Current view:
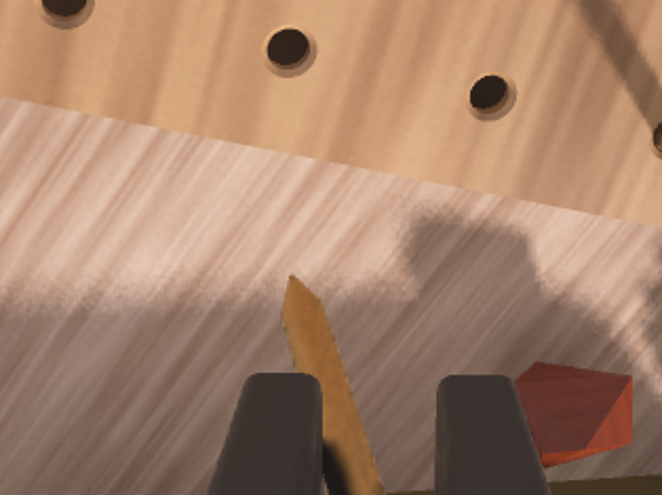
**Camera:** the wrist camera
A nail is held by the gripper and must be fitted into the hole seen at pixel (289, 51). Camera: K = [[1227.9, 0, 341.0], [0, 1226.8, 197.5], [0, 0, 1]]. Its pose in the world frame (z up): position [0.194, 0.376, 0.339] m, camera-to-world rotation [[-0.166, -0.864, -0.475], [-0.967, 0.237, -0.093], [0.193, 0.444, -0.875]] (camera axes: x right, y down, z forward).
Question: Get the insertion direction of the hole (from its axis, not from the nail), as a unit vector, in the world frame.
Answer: [0.00, 0.00, -1.00]
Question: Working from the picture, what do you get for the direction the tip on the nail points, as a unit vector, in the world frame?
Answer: [0.03, -0.01, -1.00]
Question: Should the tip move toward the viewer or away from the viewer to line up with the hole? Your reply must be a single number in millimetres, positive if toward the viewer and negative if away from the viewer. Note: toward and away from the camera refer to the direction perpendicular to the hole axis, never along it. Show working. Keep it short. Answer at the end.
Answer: Tip at x=292, y=277, hole at x=289, y=51
Gap along the axis ≈ 33.5 mm
Pushed straight in, it lands at x=244, y=124
Its miss has a component of 52.7 px away from the viewer
Scale that way ≈ 8.52 px/mm
Offset = 52.7 / 8.52 = 6.2 mm
Answer: 6.2
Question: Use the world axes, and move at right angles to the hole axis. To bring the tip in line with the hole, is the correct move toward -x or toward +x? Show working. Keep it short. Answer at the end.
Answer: Move to the right ≈ 7.4 mm, along [0.14, -0.99, 0.00]
Move away from the viewer ≈ -6.2 mm, along [-0.99, -0.14, 0.00]
x: 7.4 × 0.14 + -6.2 × -0.99 = 7.2 mm
Answer: +x
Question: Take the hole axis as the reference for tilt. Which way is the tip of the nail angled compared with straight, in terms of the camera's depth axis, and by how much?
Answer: Toward the camera, 2°
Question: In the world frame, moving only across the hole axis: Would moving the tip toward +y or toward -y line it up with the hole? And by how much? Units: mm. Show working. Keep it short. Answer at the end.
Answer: Move to the right ≈ 7.4 mm, along [0.14, -0.99, 0.00]
Move away from the viewer ≈ -6.2 mm, along [-0.99, -0.14, 0.00]
y: 7.4 × -0.99 + -6.2 × -0.14 = -6.5 mm
Answer: -y, 6.5 mm
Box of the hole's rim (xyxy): [267, 30, 310, 72]
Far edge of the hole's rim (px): x=296, y=70
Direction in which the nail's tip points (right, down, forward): [-0.19, -0.47, 0.86]
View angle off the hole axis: 22 degrees
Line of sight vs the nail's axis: 34 degrees
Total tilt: 2 degrees
